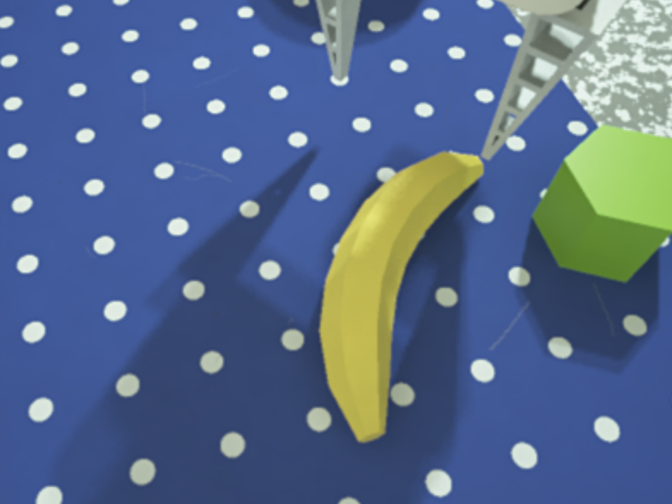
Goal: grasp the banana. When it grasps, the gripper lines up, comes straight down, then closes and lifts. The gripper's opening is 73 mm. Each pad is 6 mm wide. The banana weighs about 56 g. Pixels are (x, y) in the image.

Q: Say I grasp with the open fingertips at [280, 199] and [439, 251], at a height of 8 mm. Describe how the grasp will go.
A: It's held firmly, and lifts cleanly.
